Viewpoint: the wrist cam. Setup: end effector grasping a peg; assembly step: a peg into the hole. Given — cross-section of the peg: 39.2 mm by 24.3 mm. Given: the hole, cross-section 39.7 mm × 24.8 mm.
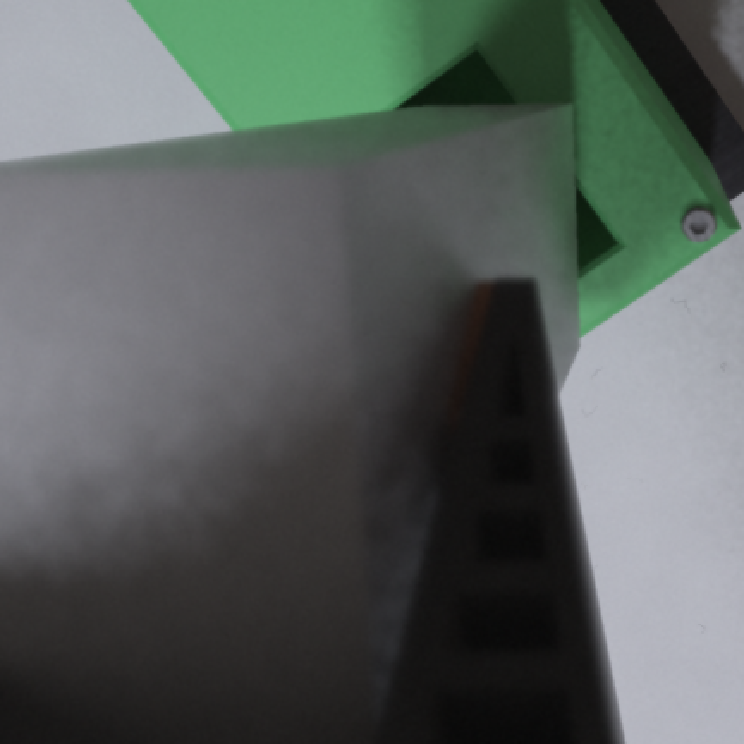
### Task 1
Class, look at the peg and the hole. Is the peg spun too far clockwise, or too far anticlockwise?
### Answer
clockwise
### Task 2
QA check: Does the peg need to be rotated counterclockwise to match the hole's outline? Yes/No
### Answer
Yes
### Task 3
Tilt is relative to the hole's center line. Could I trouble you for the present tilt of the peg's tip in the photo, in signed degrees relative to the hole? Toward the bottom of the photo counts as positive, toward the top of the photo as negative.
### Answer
+7°
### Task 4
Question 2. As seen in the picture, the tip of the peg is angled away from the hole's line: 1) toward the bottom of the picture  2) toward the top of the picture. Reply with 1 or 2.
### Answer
1
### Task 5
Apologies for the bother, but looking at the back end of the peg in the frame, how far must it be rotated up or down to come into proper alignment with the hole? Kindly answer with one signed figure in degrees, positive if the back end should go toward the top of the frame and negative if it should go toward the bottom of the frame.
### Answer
-7°
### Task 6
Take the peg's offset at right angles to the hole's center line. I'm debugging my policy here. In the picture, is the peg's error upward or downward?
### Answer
Downward
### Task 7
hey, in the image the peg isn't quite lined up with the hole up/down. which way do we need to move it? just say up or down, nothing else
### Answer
up
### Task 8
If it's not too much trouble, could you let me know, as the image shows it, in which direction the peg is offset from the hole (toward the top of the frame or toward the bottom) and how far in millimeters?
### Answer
Toward the bottom of the frame, 4 mm
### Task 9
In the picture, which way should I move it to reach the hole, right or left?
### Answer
left
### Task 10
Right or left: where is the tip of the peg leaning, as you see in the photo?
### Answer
right
